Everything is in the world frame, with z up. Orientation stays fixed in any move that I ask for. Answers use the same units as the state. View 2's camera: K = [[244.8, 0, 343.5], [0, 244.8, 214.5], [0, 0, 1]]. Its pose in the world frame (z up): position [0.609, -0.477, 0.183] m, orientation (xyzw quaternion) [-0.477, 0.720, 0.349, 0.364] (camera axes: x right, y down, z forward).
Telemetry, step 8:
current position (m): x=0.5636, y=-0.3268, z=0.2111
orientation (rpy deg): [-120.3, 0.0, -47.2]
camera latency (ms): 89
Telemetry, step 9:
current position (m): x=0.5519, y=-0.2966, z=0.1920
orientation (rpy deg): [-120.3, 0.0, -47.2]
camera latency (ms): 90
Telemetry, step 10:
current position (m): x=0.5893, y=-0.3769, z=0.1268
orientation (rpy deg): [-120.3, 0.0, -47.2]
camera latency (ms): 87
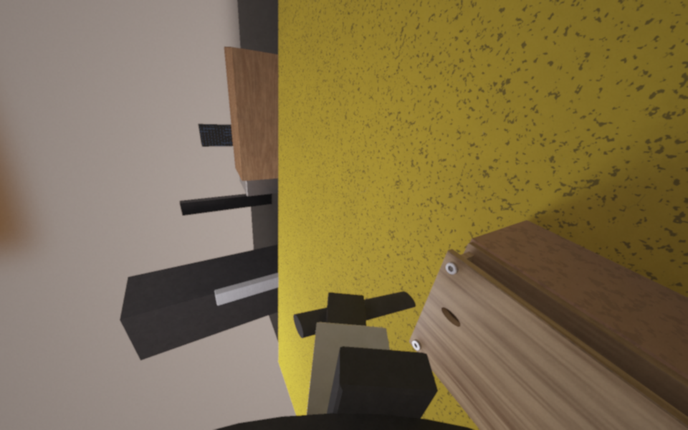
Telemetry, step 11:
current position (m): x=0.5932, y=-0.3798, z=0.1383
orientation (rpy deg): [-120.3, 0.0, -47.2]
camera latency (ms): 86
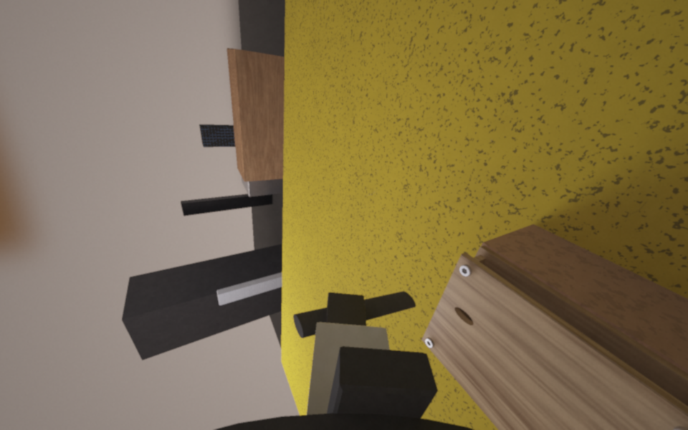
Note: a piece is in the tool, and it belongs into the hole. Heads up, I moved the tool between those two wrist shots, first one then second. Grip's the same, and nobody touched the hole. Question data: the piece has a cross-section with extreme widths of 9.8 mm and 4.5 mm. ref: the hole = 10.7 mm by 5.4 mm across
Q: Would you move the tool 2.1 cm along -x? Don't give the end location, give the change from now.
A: x=-0.0210, y=0.0000, z=0.0000
